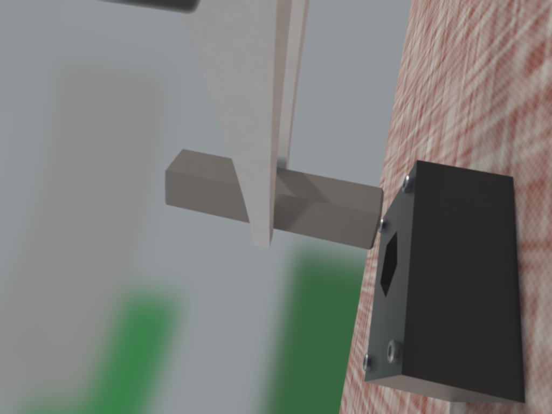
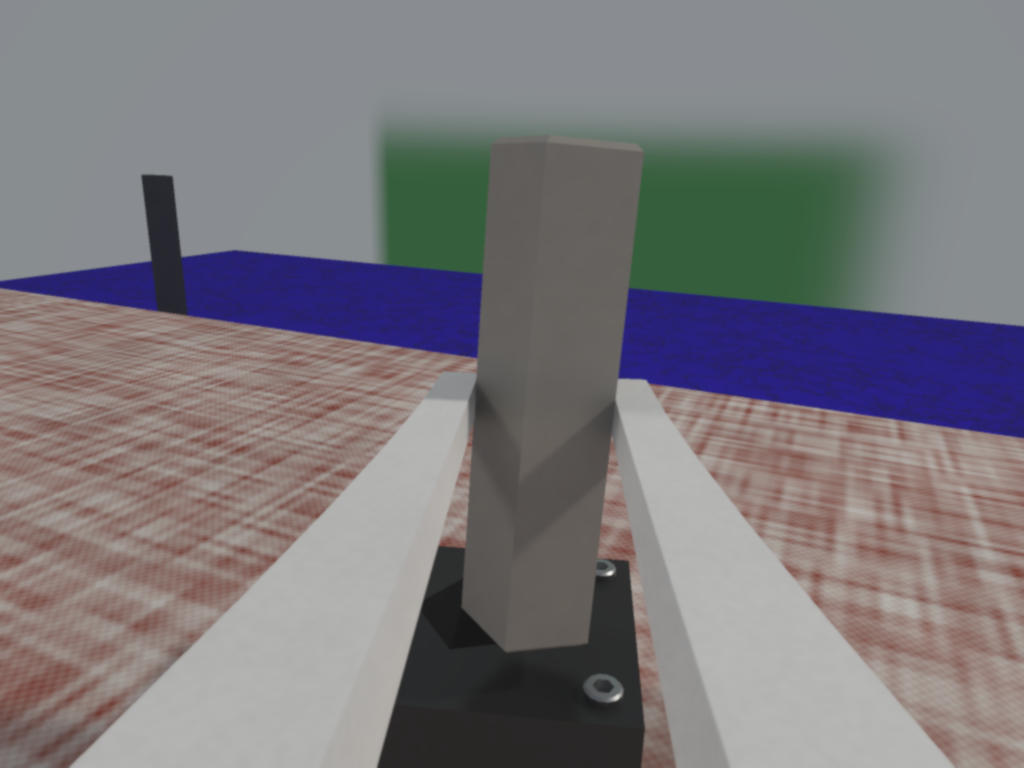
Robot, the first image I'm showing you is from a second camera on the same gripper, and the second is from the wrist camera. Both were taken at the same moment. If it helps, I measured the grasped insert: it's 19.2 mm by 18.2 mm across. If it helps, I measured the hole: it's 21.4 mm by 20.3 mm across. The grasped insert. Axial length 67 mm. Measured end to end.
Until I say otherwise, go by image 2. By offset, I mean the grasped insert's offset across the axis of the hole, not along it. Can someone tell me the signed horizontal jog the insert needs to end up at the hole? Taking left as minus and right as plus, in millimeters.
-7.4 mm

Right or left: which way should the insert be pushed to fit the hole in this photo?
It should be pushed to the left.

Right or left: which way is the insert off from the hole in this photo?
It's off to the right.

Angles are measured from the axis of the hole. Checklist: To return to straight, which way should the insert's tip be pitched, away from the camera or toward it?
The tip should be pitched 3° away from the camera.

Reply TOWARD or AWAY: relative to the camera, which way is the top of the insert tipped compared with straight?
AWAY

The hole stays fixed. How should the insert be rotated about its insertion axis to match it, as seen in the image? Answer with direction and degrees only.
clockwise 3 degrees

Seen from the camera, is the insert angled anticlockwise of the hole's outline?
Yes

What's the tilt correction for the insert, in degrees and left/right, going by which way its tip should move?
3° right

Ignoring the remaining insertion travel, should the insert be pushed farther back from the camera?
Yes.

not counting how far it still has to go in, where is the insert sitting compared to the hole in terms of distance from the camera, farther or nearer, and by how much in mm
nearer, 12.4 mm
